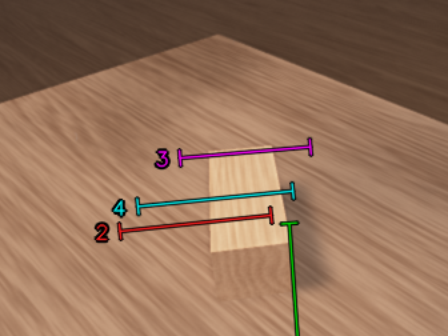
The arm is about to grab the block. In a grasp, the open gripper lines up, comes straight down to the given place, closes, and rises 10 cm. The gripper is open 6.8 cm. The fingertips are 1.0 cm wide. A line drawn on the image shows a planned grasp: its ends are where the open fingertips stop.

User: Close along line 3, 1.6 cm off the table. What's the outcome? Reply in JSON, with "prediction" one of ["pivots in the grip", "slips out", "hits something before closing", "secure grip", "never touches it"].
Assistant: {"prediction": "never touches it"}
